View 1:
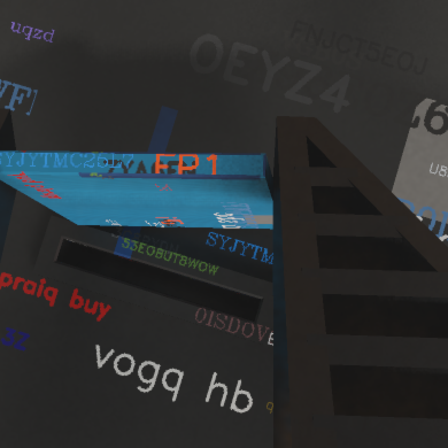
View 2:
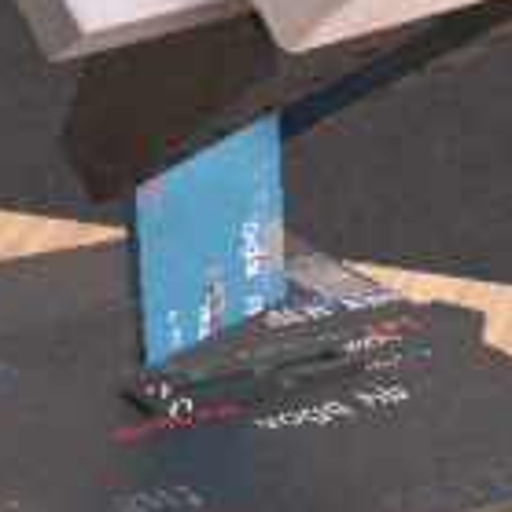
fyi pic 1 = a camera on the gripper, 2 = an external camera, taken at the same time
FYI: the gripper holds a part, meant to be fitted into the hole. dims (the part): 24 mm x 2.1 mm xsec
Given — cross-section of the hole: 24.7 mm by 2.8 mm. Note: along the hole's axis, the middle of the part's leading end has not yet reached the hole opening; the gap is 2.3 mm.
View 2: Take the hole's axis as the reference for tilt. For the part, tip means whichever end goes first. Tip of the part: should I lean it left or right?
Left.
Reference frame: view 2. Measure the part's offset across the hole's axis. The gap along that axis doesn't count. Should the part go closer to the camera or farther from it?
Closer
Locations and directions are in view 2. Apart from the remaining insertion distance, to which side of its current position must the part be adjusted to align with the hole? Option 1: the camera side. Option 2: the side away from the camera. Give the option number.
1
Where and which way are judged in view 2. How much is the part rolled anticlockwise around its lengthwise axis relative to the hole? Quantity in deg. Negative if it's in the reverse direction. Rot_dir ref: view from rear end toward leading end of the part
15
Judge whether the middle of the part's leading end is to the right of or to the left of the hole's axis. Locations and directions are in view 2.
left
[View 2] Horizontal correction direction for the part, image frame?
right
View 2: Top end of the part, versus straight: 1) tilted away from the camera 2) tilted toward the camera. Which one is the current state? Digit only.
2
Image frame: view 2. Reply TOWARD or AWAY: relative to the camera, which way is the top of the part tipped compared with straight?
TOWARD
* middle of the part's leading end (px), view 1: [179, 218]
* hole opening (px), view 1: [157, 279]
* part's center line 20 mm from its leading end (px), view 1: [149, 188]
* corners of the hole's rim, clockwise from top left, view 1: [63, 238], [261, 299], [254, 321], [55, 260]
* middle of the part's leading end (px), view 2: [211, 330]
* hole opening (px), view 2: [244, 372]
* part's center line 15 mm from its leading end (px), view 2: [204, 209]
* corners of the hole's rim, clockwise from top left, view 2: [145, 387], [325, 348], [339, 356], [158, 396]
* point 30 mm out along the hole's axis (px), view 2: [257, 121]
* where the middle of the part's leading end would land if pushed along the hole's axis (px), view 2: [210, 348]
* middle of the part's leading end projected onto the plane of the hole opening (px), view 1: [180, 220]
